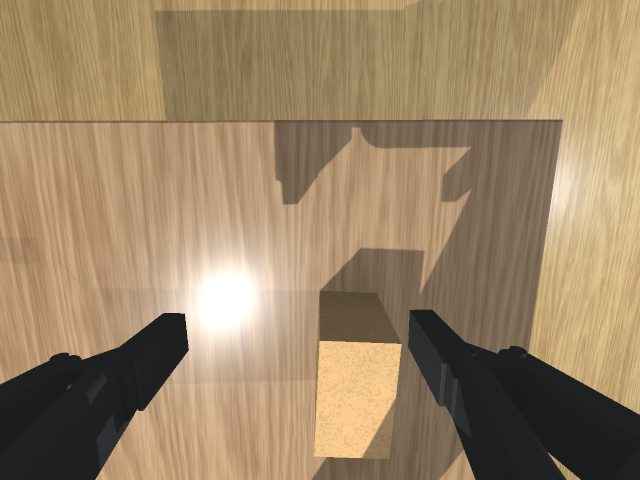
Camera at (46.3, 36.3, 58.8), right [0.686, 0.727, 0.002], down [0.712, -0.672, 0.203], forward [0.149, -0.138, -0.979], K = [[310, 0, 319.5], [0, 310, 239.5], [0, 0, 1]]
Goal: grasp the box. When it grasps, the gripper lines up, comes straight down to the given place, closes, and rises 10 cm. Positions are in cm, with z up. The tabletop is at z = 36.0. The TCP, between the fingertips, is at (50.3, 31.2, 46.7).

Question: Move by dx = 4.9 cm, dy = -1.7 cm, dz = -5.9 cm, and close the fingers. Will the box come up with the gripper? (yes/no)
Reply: yes
